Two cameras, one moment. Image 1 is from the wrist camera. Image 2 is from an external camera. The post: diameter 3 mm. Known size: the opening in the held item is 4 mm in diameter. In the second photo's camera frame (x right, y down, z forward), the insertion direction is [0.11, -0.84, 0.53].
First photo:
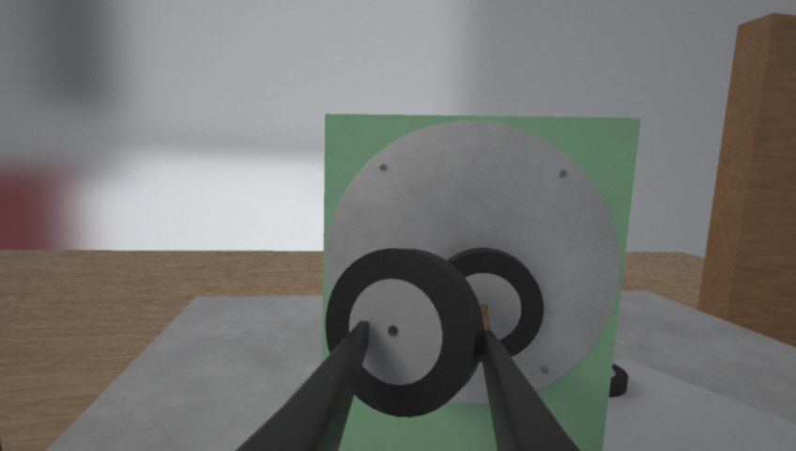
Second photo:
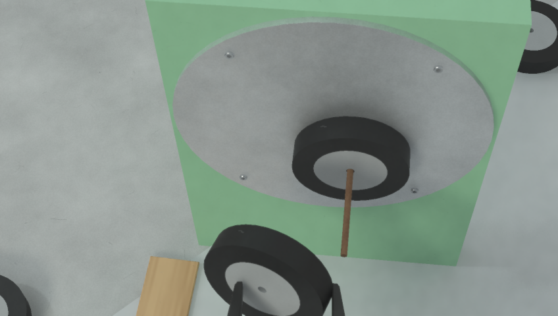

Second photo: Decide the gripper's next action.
Swing the held item's back end 18° to the right and 9° further from the camera, pivoting on its leading end. Shift the held item 30.1 mm to the right and 8.6 mm further from the camera. Then push it straight on.
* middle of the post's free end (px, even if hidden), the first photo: [488, 344]
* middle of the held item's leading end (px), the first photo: [408, 325]
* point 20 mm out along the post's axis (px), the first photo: [491, 368]
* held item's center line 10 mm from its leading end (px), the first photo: [396, 330]
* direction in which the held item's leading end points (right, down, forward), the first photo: [0.46, 0.05, 0.89]
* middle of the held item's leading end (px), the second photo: [274, 267]
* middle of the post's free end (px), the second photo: [343, 255]
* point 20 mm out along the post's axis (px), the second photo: [340, 296]
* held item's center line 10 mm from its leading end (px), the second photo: [264, 285]
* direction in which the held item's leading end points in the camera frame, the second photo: [0.40, -0.68, 0.61]
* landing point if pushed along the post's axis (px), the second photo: [277, 240]
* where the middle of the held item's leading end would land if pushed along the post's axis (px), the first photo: [413, 313]
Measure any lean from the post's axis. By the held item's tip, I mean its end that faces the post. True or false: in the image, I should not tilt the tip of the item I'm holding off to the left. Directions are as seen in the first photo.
False
